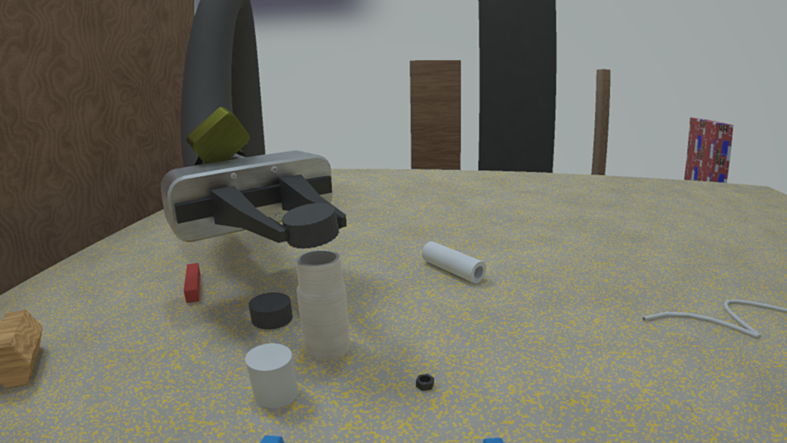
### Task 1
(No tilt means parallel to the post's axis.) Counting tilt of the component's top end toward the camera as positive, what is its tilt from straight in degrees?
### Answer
5°
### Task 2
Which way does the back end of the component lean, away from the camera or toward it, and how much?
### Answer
Toward the camera, 5 degrees.
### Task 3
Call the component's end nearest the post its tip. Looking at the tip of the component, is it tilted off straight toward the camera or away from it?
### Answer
Away
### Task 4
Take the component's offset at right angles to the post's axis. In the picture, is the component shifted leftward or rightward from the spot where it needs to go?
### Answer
It's shifted leftward.
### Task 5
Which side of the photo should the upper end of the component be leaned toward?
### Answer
The right.
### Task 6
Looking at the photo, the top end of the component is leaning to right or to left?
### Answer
left
